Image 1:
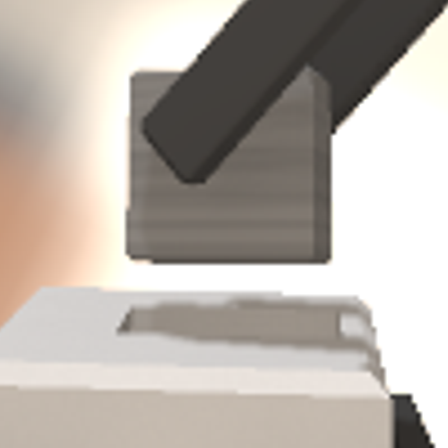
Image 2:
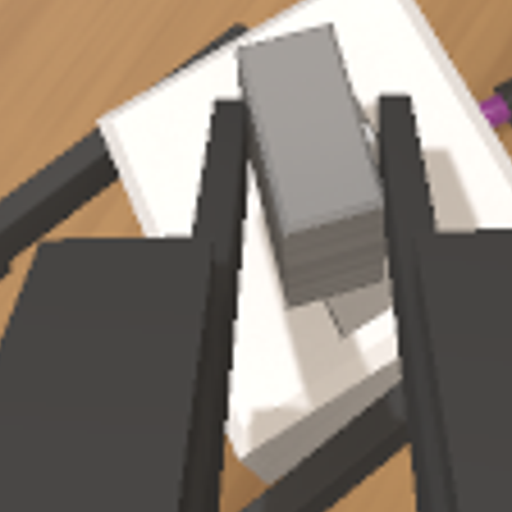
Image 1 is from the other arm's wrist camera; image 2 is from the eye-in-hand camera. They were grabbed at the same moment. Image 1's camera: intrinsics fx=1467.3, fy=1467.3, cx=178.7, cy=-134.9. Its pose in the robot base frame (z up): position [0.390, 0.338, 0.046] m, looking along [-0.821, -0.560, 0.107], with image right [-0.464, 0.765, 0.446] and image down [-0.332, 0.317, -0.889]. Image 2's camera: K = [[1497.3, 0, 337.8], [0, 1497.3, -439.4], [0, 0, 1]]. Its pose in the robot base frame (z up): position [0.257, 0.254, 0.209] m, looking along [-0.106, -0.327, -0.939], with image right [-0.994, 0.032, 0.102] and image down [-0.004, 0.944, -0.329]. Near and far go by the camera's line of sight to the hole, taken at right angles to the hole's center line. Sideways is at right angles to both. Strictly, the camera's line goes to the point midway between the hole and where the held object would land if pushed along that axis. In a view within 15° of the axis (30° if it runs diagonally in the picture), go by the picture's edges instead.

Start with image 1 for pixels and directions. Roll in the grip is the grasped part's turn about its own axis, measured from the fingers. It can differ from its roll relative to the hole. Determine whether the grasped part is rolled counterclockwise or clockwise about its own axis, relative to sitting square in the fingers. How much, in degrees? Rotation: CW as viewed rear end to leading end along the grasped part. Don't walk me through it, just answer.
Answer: Counterclockwise, 15°

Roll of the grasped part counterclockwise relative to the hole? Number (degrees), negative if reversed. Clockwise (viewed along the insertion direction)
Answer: -11

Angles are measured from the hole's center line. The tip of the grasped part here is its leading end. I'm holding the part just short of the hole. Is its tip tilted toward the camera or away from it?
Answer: Toward the camera.

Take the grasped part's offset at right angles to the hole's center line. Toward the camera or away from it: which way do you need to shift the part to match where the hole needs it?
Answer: Away

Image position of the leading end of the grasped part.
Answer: (230, 263)

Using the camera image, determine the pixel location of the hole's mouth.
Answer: (231, 321)

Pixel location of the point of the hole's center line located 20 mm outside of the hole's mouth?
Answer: (232, 138)

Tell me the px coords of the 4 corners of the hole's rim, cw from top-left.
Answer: (131, 306), (339, 311), (342, 339), (115, 333)

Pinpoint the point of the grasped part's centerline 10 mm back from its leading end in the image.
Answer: (231, 169)

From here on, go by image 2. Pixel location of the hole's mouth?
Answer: (347, 207)

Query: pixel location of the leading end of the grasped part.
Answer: (310, 205)

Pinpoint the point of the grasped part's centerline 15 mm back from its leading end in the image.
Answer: (309, 145)

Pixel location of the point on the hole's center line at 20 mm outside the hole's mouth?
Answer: (316, 149)

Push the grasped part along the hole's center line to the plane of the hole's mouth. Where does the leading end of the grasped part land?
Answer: (321, 224)

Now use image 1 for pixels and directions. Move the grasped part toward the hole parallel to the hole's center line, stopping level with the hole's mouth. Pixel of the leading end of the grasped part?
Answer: (230, 328)

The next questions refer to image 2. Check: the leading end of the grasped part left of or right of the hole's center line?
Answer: Left
